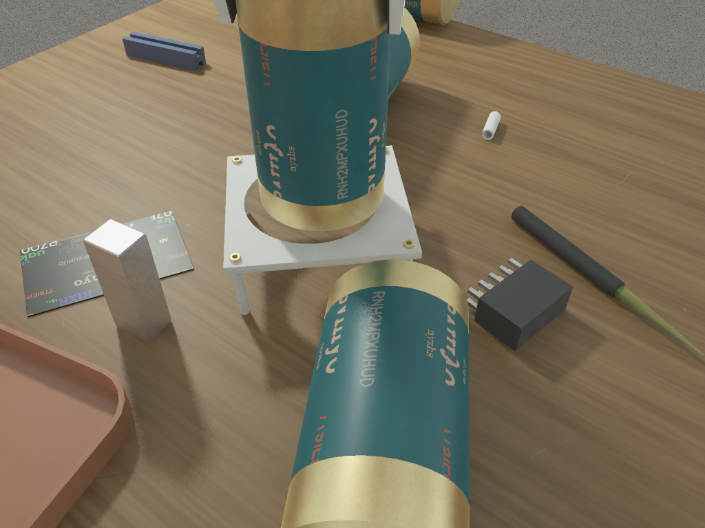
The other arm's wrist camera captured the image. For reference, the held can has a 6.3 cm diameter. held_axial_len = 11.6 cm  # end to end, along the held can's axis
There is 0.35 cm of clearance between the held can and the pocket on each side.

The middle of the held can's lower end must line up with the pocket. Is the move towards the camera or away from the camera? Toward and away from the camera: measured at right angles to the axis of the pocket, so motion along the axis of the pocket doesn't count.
Away
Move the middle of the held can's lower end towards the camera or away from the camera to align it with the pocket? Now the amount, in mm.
4.7 mm away
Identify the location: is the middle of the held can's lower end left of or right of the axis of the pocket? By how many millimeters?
5.8 mm right
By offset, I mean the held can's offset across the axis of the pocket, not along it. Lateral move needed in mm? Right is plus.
-5.8 mm
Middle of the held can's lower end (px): (322, 193)
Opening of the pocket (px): (311, 198)
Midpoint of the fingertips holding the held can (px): (314, 9)
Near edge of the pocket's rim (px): (313, 243)
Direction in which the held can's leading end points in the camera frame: [0.00, 0.72, 0.70]
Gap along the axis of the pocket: 6.7 mm
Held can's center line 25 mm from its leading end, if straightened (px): (320, 152)
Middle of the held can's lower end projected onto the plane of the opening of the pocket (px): (322, 203)
